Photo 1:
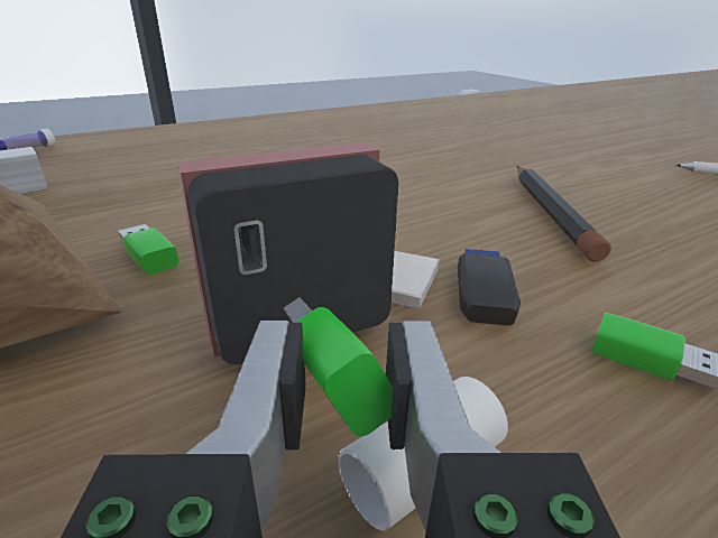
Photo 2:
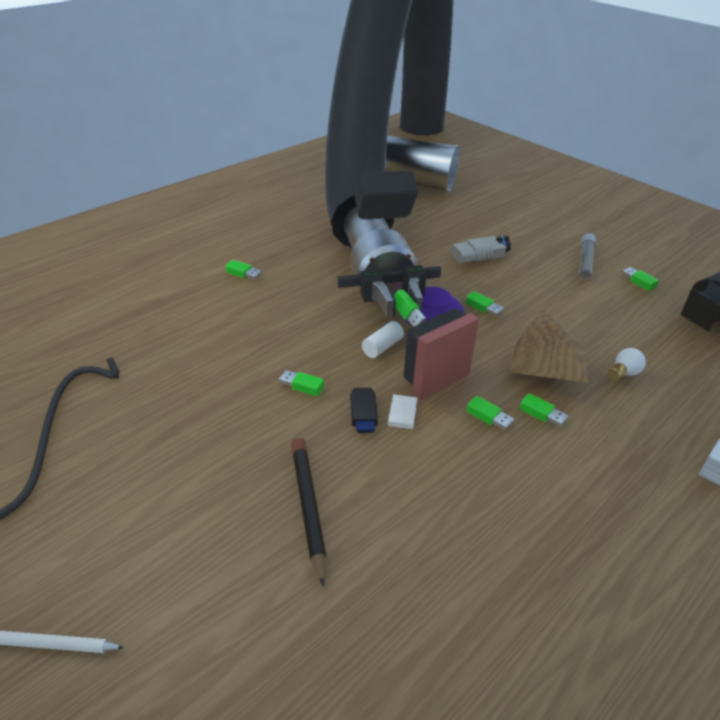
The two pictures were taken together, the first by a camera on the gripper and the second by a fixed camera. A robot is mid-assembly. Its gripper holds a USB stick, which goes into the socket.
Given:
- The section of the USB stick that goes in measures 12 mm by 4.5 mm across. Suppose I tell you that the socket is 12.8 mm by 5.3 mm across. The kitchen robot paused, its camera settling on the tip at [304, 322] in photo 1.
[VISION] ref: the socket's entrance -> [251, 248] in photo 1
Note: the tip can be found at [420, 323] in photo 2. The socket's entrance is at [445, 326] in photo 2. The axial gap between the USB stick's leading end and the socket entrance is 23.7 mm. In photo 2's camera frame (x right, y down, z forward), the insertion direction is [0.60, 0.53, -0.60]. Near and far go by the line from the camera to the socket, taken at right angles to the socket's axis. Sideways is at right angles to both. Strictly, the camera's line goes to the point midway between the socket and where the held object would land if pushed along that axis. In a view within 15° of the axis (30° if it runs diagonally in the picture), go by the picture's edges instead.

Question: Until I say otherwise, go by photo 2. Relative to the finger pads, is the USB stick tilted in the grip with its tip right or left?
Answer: right
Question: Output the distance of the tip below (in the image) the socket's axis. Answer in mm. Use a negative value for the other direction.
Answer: 10.2
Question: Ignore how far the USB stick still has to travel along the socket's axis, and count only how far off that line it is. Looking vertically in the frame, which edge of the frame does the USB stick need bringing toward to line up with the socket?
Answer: The top edge
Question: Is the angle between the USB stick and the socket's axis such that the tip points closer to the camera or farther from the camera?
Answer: farther
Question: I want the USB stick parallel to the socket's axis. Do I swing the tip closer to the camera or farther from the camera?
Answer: closer
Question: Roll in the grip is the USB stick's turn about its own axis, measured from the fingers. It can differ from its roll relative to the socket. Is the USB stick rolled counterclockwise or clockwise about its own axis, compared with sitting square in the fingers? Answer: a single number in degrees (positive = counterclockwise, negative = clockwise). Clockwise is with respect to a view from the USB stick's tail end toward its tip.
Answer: 29.1
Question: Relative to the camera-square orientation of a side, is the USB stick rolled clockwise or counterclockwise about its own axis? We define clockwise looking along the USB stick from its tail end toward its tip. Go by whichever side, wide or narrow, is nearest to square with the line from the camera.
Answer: clockwise
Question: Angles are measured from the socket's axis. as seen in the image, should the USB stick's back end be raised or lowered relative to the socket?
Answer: it should be lowered.
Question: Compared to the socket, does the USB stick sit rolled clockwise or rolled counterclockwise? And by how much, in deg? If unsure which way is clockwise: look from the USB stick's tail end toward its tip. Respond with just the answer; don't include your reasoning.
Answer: 22.9 degrees counterclockwise
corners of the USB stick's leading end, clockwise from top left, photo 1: [282, 307], [299, 296], [324, 336], [308, 347]
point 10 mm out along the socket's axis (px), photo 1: [261, 265]
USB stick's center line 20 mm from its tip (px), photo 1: [333, 358]
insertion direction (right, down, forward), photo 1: [-0.43, -0.46, 0.77]
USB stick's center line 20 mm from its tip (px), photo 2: [407, 307]
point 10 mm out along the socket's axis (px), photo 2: [437, 320]
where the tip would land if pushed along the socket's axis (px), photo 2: [439, 337]
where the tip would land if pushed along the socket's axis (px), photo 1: [274, 274]
